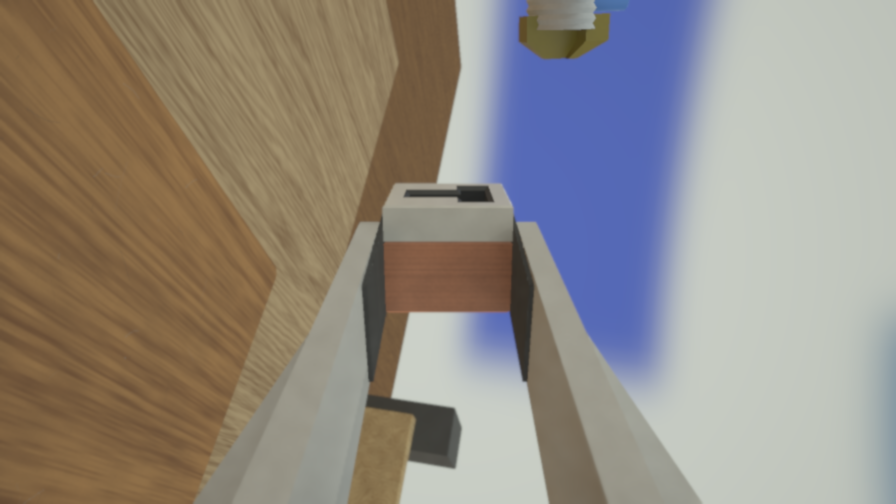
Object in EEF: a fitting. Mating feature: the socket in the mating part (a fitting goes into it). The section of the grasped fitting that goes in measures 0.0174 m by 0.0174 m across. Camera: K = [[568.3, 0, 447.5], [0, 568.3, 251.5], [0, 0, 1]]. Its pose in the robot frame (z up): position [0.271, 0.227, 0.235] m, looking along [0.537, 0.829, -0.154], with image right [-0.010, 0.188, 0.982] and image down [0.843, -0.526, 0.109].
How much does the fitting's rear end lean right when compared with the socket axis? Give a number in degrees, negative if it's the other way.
-1
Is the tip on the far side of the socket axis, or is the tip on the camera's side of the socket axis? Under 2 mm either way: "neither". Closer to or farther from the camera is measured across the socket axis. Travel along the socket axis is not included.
Far side
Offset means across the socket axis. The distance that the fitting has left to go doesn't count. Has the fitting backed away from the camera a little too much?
Yes
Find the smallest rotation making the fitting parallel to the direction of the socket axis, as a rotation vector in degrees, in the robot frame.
[1, 1, -5]
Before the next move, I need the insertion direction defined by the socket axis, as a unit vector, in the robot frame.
[0.96, -0.26, 0.06]
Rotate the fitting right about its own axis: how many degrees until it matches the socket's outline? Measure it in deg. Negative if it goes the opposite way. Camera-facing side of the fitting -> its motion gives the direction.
-10
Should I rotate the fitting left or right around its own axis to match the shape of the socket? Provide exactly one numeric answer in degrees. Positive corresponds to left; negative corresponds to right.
10
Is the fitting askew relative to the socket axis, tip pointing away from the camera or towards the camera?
Away
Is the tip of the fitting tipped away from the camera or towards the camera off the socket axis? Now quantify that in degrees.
Away, 5°
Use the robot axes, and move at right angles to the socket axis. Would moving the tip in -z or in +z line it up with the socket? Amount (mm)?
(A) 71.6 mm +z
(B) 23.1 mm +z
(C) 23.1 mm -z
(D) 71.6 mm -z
C
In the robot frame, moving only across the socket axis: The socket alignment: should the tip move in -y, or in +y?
-y
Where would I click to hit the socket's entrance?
(447, 193)
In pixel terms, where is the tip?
(557, 58)
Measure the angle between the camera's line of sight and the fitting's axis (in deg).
86°
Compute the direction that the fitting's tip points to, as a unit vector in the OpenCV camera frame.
[0.03, 0.93, 0.38]
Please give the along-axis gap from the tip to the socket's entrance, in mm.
29.8 mm
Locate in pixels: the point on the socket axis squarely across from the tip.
(447, 56)
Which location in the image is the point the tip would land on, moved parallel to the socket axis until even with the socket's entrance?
(550, 182)
